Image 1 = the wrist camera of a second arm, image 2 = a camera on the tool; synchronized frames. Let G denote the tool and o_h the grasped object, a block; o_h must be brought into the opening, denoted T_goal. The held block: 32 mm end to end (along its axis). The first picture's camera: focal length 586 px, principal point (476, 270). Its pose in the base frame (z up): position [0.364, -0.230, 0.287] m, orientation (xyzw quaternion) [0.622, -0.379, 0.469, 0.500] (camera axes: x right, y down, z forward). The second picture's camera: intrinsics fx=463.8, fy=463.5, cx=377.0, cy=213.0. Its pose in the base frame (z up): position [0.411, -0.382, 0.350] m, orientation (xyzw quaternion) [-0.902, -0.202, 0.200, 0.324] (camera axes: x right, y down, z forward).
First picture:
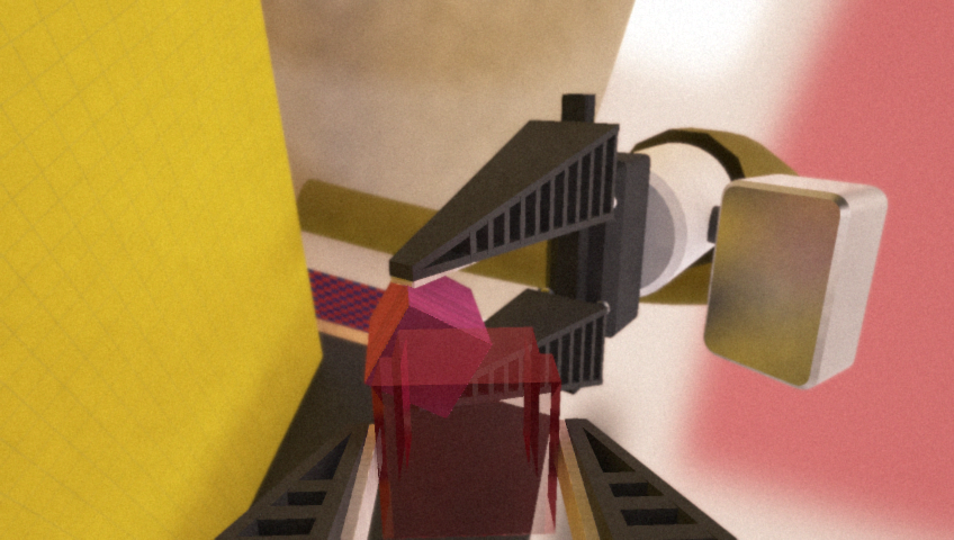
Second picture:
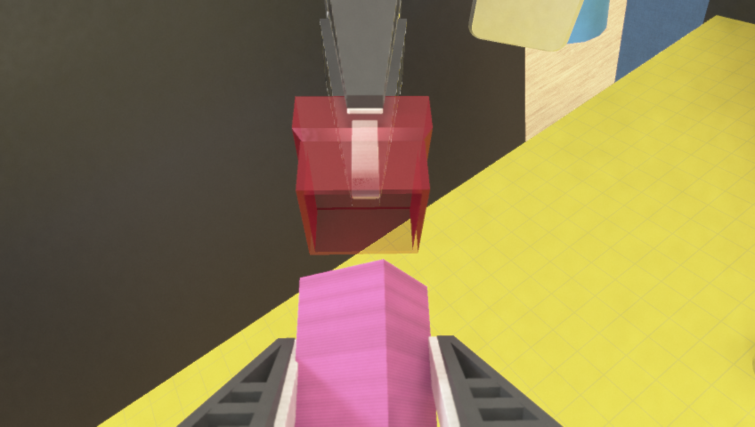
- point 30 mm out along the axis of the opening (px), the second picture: (365, 383)

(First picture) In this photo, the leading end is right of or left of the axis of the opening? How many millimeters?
left, 7.4 mm

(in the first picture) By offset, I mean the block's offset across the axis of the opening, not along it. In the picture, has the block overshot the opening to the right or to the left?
It has overshot to the left.
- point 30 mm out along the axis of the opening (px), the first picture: (465, 321)
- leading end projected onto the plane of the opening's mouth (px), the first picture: (426, 386)
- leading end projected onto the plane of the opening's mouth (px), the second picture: (365, 244)
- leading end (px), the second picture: (365, 282)
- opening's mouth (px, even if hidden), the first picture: (466, 387)
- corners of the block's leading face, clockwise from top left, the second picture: (299, 277), (383, 258), (427, 286), (351, 300)

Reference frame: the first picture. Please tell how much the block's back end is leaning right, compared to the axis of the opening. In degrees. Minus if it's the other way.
-7

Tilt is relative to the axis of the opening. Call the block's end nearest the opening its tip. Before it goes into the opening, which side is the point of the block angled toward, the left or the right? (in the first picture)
It's angled toward the right.
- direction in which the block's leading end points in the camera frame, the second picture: [-0.02, -0.89, 0.45]
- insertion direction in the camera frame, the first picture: [0.03, 0.32, -0.95]

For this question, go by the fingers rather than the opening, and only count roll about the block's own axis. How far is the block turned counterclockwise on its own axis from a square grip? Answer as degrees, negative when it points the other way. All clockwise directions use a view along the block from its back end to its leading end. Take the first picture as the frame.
31

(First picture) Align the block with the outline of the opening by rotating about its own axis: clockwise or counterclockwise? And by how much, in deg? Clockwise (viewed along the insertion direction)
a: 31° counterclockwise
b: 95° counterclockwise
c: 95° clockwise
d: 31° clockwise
d

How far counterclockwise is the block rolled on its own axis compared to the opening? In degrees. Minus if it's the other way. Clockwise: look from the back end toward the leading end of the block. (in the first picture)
31
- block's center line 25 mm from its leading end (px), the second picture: (367, 419)
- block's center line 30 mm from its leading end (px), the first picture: (420, 306)
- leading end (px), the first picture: (428, 364)
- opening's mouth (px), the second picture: (363, 225)
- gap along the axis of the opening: 8.7 mm

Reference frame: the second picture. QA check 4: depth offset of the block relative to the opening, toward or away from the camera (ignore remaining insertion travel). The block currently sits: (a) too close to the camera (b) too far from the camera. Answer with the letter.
b

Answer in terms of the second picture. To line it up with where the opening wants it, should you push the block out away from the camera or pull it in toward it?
Pull in
